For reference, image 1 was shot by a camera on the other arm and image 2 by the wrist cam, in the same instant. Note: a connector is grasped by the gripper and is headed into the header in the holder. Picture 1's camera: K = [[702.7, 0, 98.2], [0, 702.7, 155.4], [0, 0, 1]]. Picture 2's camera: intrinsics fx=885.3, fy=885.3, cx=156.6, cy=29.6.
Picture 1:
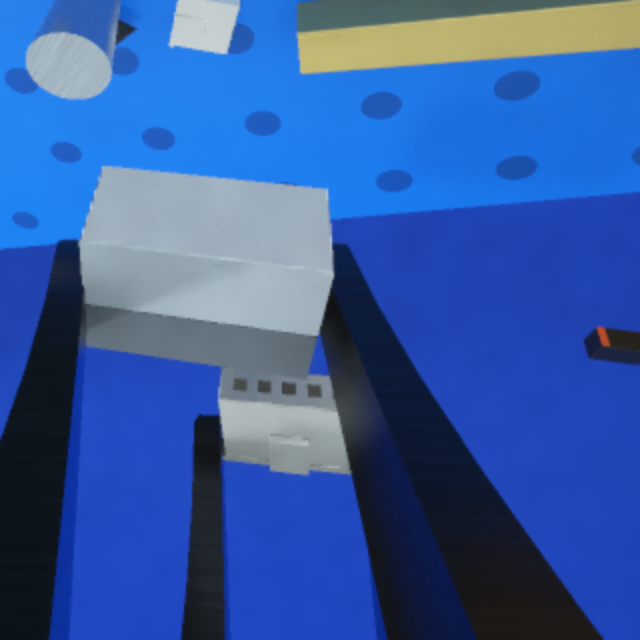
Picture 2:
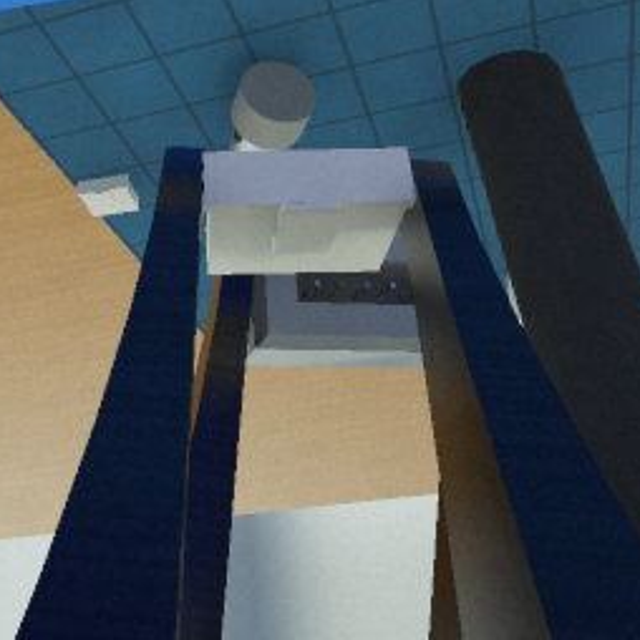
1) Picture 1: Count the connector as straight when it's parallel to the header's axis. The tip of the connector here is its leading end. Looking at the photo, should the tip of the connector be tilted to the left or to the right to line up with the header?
To the right.
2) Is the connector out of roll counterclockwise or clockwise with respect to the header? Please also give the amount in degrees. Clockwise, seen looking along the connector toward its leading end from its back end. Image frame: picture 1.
counterclockwise, 0.2°
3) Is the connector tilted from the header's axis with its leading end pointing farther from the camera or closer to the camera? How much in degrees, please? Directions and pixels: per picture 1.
closer, 5.8°
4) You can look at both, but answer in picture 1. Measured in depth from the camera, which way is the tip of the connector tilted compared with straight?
Toward the camera
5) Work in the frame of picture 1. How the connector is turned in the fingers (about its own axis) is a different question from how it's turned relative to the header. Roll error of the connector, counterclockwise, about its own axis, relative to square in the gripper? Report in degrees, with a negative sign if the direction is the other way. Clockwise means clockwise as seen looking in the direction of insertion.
4.8
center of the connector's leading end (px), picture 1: x=289, y=388
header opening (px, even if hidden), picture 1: x=198, y=319
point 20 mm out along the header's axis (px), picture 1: x=192, y=389
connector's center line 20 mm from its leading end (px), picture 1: x=289, y=441
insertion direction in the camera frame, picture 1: [-0.03, -0.78, -0.62]
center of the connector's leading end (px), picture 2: x=290, y=251
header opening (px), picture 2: x=370, y=282
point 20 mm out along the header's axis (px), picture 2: x=414, y=242
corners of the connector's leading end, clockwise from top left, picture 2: x=205, y=230, x=370, y=227, x=378, y=271, x=207, y=275
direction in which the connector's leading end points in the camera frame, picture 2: [0.03, 0.60, 0.80]
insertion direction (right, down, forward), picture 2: [-0.10, 0.52, 0.85]
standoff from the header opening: 15.0 mm
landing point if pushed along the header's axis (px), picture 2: x=268, y=280
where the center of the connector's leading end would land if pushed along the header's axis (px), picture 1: x=302, y=335
